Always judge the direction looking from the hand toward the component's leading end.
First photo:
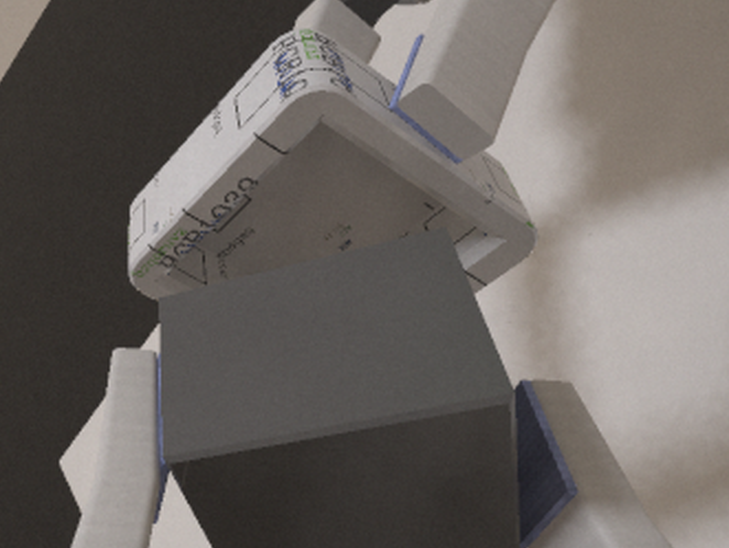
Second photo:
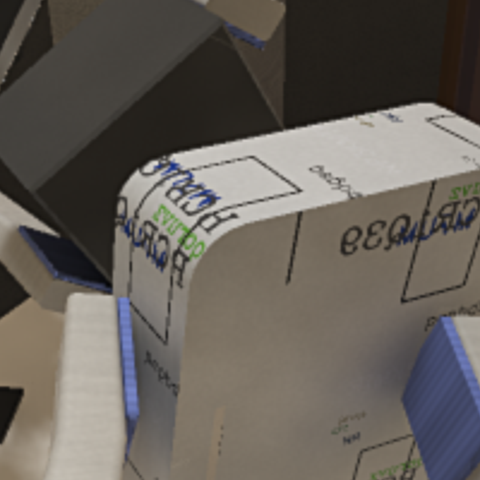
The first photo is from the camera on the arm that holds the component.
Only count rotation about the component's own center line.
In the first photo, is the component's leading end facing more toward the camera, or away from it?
Away
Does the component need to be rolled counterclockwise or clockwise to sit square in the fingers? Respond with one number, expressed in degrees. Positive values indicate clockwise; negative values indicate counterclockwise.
25
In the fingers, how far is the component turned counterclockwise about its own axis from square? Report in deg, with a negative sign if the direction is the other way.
25
